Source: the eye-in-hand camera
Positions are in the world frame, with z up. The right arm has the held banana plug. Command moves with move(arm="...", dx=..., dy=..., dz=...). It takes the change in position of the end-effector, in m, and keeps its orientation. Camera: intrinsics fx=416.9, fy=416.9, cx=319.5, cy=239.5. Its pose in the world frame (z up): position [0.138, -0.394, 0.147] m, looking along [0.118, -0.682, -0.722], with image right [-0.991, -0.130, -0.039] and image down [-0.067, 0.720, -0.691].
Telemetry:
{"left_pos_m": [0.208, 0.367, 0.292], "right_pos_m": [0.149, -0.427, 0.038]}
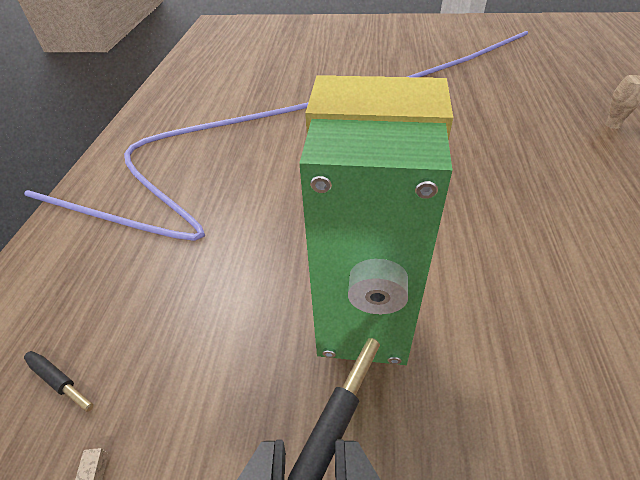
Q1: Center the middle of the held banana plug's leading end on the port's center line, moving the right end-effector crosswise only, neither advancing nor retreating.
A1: move(arm="right", dx=0.000, dy=0.000, dz=0.002)
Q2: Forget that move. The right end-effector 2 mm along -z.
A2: move(arm="right", dx=0.000, dy=0.000, dz=-0.002)
